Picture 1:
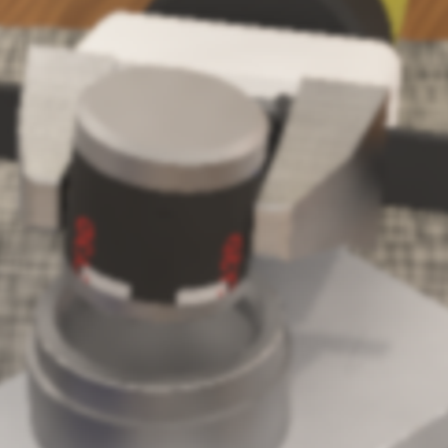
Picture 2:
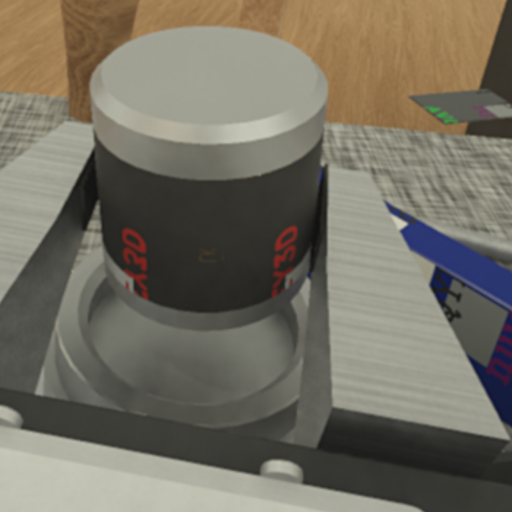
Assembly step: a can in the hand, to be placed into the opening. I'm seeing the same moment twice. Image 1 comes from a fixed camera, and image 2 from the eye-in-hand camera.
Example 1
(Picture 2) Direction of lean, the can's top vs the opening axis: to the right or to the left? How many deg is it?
left, 6°
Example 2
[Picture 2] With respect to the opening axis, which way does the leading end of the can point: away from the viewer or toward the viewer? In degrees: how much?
away, 3°
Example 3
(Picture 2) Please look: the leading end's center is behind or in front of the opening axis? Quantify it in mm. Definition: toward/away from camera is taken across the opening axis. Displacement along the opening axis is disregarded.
behind, 2.3 mm
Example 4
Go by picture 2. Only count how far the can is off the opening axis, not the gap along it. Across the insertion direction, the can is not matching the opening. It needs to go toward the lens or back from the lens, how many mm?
Toward the lens, 2.3 mm.
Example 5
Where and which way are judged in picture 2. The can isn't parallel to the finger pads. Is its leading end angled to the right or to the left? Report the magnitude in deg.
right, 5°
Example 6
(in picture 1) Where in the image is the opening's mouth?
x=159, y=313
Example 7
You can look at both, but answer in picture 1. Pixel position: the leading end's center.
x=153, y=278
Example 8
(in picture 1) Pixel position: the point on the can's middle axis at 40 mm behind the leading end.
x=172, y=117
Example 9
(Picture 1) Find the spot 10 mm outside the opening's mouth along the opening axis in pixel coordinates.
x=159, y=275
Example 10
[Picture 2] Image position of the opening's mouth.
x=196, y=307
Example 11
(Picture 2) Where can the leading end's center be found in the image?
x=207, y=258
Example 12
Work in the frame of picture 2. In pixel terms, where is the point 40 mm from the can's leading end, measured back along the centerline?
x=209, y=81
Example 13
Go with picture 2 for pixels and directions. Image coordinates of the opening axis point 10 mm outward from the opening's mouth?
x=201, y=268
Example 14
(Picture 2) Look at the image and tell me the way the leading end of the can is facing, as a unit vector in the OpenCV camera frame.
[-0.03, 0.88, 0.48]
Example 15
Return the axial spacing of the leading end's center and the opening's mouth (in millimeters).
10.8 mm
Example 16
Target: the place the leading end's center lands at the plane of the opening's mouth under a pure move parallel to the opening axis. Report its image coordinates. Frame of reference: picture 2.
x=201, y=300
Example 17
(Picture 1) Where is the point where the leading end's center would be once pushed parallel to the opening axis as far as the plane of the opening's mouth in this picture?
x=154, y=318
